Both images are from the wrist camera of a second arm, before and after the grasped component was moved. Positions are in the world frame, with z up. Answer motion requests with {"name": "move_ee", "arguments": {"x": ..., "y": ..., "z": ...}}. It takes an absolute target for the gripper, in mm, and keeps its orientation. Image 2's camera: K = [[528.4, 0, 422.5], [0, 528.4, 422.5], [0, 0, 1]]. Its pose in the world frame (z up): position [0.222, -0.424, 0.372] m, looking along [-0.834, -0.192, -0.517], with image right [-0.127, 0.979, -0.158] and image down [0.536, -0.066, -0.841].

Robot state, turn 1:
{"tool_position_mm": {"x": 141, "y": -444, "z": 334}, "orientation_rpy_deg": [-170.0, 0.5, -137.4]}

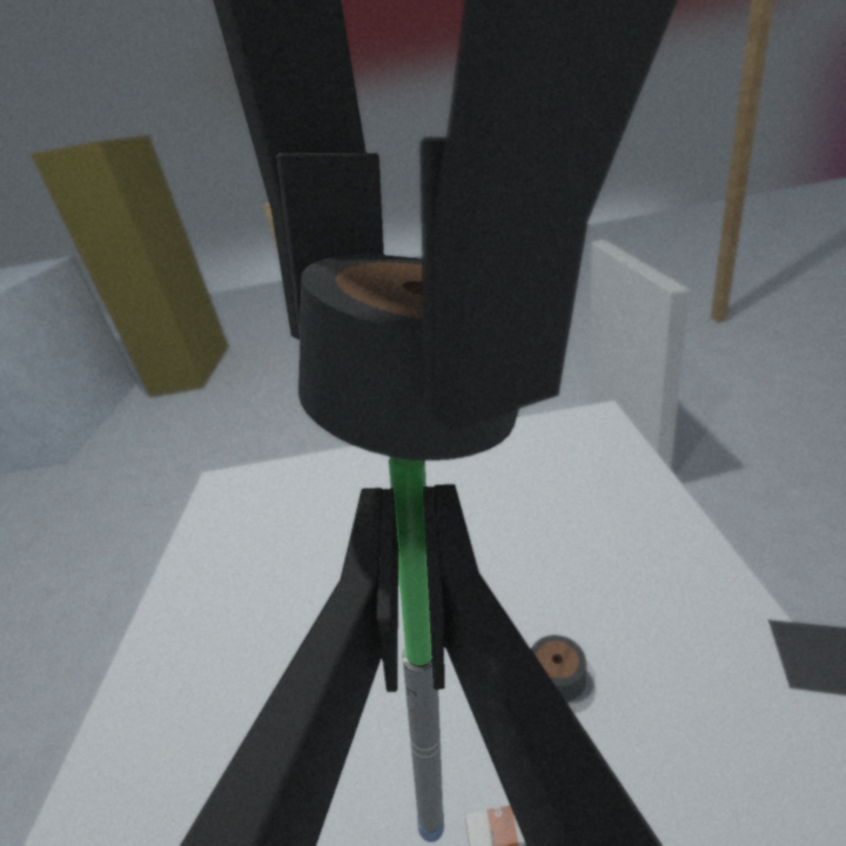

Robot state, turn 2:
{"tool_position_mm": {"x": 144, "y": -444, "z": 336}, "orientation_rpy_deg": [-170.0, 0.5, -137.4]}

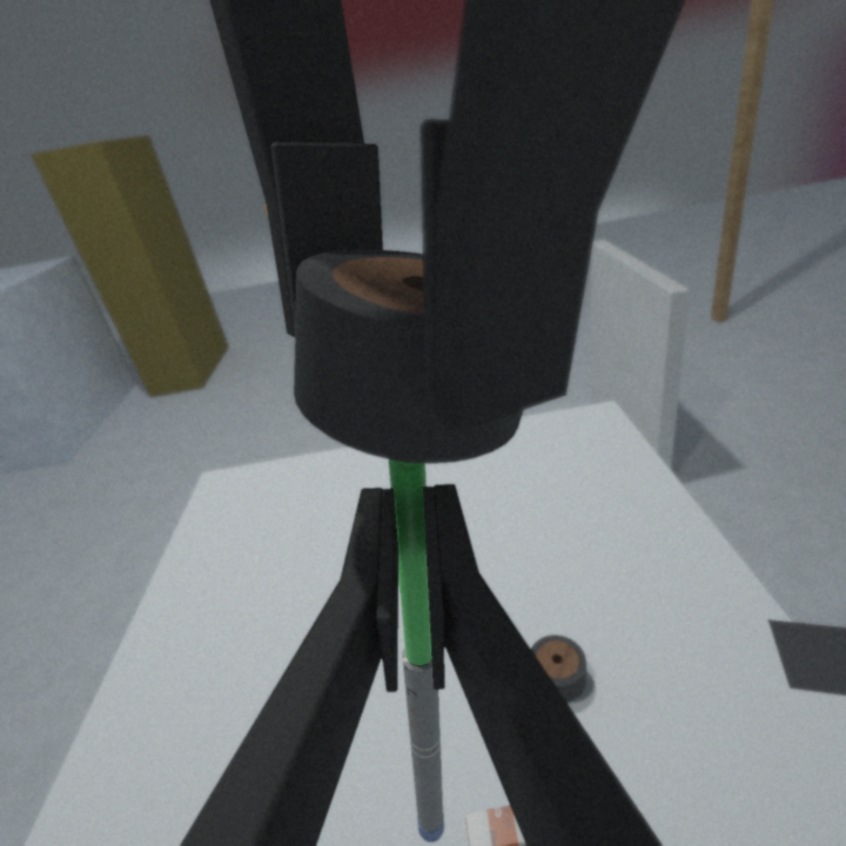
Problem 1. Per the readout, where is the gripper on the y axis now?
-444 mm
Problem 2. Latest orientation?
[-170.0, 0.5, -137.4]
